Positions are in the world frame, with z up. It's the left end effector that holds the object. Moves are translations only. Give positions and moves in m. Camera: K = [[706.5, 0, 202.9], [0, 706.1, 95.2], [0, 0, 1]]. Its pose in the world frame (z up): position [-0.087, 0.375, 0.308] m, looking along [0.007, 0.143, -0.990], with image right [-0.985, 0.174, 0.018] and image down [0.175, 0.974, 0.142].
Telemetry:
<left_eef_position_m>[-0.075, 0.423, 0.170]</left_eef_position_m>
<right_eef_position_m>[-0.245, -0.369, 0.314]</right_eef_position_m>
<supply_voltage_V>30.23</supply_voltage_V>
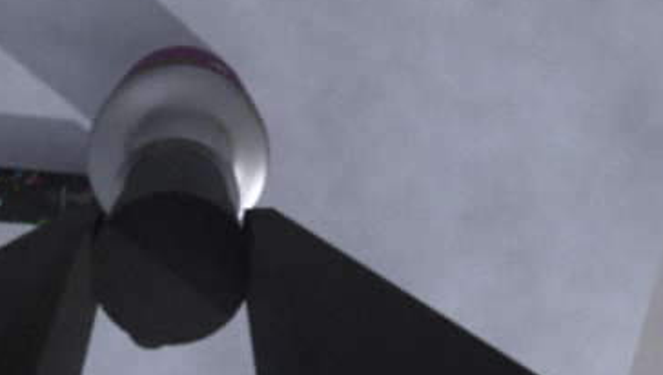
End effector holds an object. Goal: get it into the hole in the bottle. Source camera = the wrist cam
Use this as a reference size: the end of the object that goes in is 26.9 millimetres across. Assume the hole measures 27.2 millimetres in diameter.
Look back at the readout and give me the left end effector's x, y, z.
[-0.075, 0.423, 0.170]
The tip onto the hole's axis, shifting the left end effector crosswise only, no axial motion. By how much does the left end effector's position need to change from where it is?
[0.001, 0.003, 0.000]
